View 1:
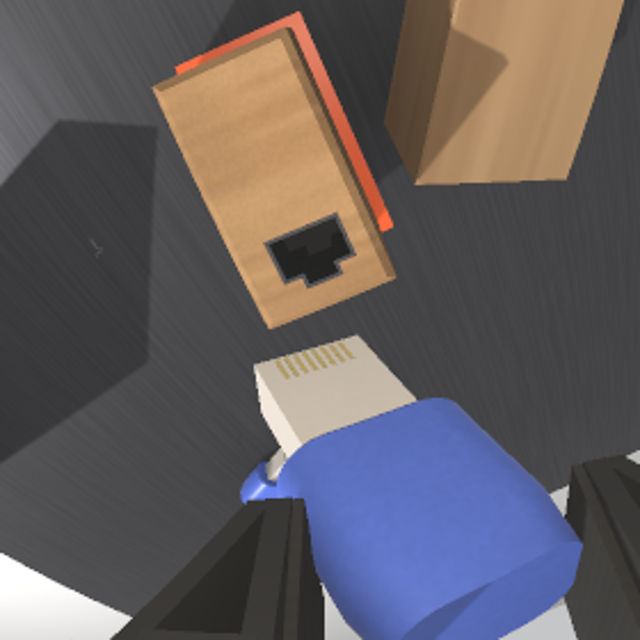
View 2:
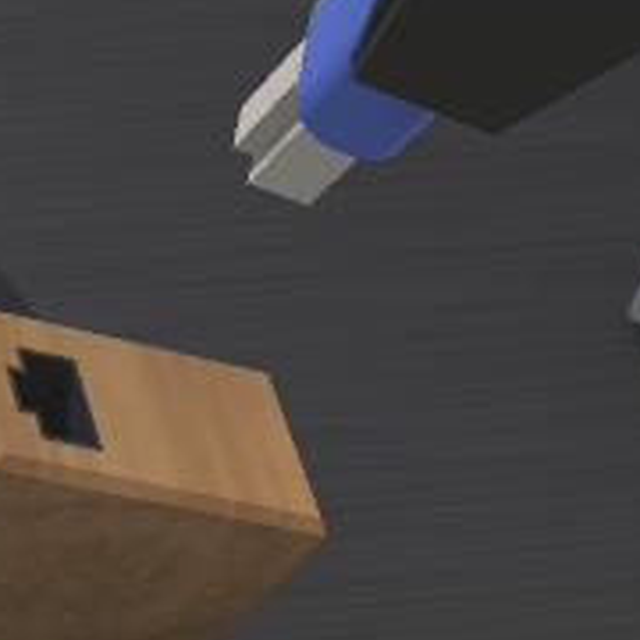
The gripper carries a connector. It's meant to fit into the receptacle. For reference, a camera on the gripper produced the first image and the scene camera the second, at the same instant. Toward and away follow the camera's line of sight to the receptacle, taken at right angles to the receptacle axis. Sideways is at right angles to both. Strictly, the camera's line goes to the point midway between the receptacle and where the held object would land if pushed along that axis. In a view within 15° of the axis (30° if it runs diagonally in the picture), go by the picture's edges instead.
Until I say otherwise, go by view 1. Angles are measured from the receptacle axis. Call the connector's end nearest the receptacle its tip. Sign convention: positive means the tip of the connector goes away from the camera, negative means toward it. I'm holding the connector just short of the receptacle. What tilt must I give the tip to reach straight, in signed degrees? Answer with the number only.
7
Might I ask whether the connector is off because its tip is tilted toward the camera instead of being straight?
Yes
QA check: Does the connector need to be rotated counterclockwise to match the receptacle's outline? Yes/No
Yes
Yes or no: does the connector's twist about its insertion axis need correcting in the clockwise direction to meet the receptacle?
No
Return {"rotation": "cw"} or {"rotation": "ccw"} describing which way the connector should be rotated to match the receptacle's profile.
{"rotation": "ccw"}
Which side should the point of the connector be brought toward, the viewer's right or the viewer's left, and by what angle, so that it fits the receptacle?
The viewer's right, 22°
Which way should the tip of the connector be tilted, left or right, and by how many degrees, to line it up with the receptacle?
Right, 22 degrees
